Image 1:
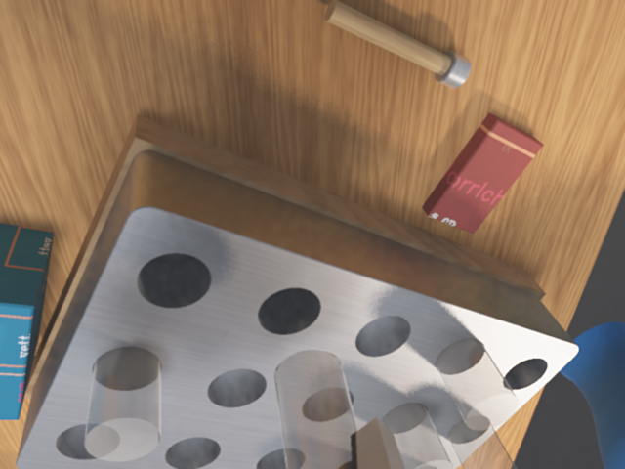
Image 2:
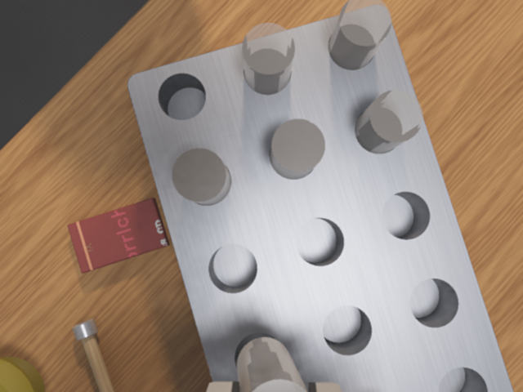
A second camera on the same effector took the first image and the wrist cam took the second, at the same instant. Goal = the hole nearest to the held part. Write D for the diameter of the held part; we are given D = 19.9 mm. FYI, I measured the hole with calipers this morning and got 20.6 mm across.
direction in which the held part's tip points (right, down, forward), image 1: [-0.18, -0.62, 0.76]
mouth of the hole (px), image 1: (289, 312)
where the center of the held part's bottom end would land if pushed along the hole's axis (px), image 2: (263, 348)
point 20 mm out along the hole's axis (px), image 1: (302, 360)
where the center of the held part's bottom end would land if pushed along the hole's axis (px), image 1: (294, 320)
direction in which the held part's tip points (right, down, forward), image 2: [-0.09, 0.07, 0.99]
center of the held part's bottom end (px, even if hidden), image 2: (263, 364)
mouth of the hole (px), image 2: (259, 358)
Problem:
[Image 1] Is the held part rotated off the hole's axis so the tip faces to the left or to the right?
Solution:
right
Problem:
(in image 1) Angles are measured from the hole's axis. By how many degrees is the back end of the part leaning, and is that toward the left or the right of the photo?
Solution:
4°, toward the left.
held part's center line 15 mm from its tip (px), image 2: (267, 378)
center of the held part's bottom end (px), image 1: (307, 369)
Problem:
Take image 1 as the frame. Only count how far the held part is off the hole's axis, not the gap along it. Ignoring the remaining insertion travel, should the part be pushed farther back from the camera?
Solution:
No.
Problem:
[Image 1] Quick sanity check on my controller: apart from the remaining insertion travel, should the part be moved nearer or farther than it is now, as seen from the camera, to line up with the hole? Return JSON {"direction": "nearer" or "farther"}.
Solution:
{"direction": "nearer"}
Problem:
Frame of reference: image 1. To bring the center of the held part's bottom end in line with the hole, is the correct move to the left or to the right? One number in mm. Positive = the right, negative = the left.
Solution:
-0.6
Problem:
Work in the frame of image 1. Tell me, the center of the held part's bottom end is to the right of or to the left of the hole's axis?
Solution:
right
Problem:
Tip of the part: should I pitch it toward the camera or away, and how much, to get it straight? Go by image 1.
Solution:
Away, 2°
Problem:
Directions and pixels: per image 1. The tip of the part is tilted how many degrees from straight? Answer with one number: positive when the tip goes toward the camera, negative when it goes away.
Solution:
+2°
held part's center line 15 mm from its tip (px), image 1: (316, 414)
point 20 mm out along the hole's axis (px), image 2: (259, 374)
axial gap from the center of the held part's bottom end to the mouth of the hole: 20.5 mm
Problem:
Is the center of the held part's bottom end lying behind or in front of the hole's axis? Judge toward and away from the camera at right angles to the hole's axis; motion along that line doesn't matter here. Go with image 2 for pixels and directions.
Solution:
in front
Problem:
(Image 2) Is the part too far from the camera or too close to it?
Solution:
Too close to the camera, by 3.7 mm.
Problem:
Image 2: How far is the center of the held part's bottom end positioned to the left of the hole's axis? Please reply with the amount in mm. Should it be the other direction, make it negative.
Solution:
-1.7
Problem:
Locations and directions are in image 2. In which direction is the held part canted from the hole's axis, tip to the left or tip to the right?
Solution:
left
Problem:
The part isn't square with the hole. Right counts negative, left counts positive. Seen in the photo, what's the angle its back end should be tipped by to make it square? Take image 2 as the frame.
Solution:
4°
